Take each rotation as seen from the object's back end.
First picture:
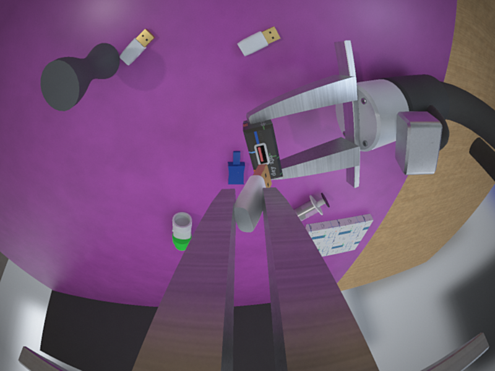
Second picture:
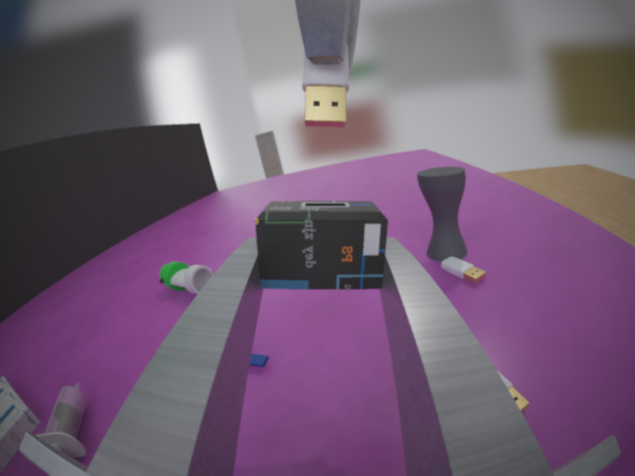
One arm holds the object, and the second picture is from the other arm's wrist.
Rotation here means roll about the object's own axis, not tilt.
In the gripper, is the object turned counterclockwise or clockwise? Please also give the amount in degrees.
14.0° counterclockwise

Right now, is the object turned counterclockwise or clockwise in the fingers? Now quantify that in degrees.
14.0° counterclockwise
